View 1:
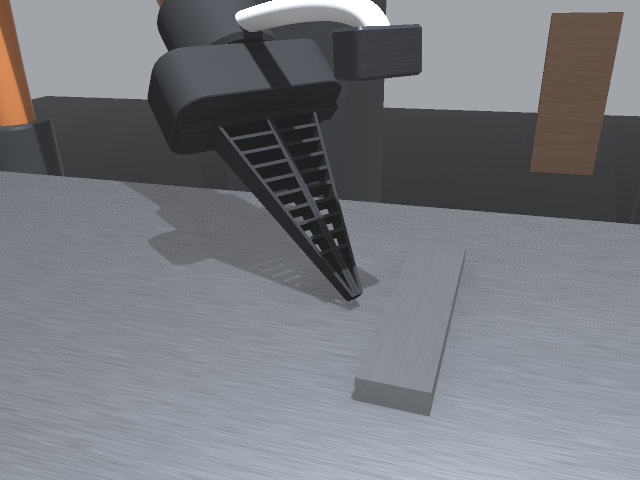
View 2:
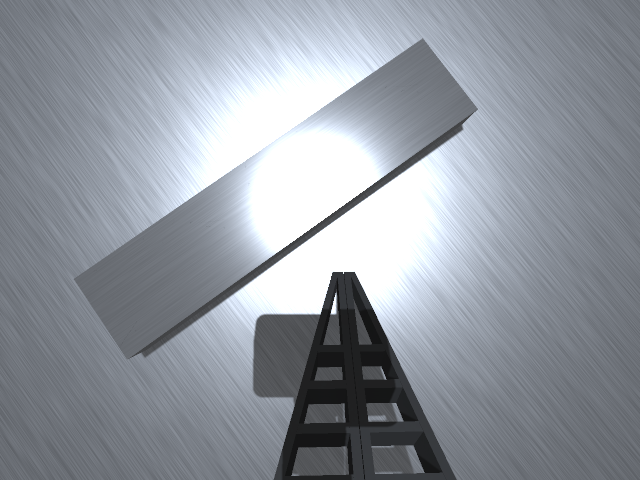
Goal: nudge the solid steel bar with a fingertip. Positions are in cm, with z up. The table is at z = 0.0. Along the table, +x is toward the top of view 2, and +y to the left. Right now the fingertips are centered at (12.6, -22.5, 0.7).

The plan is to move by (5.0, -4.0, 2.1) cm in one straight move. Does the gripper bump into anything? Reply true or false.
false
